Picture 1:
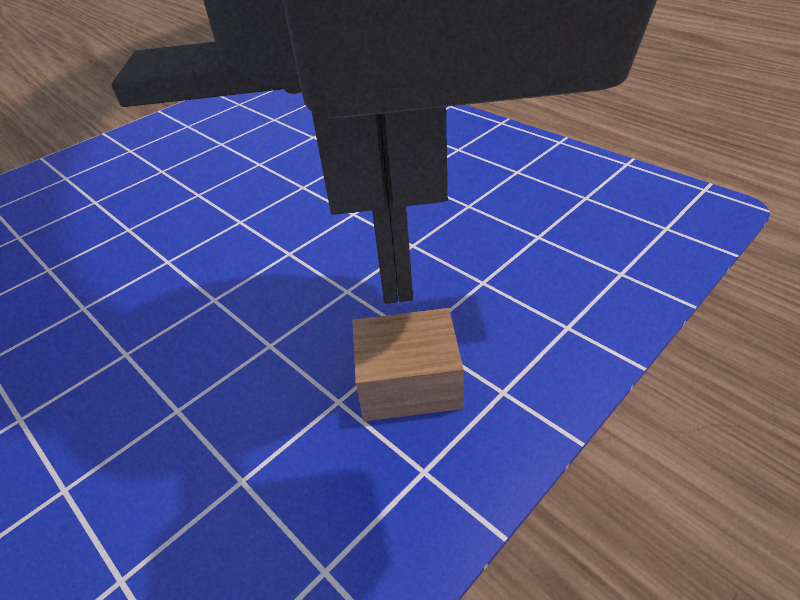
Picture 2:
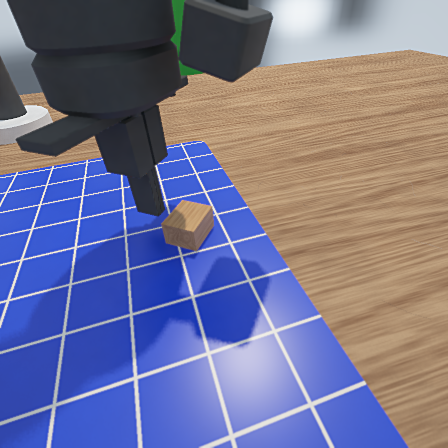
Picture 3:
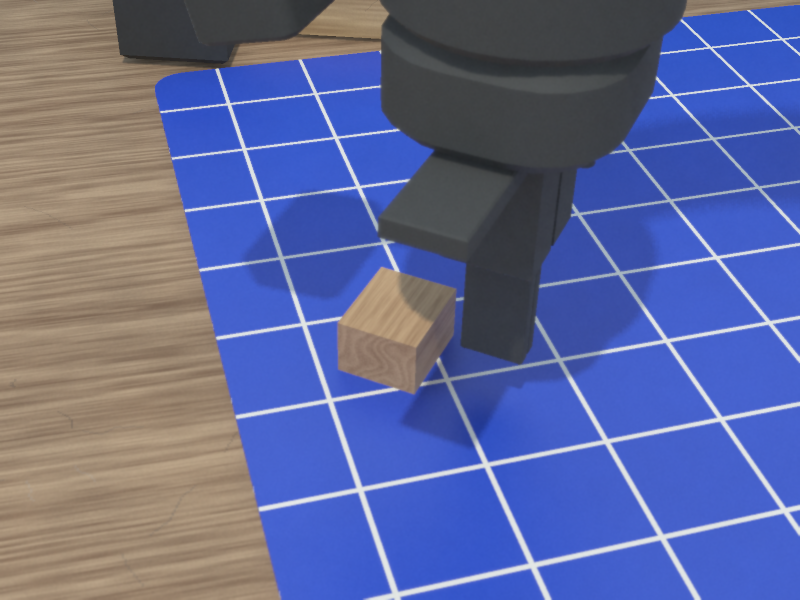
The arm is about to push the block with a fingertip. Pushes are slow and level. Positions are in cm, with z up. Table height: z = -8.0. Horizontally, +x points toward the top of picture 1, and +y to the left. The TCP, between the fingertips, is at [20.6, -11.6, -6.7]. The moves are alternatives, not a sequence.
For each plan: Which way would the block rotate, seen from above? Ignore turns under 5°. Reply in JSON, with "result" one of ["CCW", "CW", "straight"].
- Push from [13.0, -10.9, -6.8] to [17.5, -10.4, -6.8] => {"result": "CW"}
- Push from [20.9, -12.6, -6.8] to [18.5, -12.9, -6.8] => {"result": "CW"}
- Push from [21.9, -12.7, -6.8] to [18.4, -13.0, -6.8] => {"result": "CW"}
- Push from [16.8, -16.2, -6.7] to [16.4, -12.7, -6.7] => {"result": "CW"}
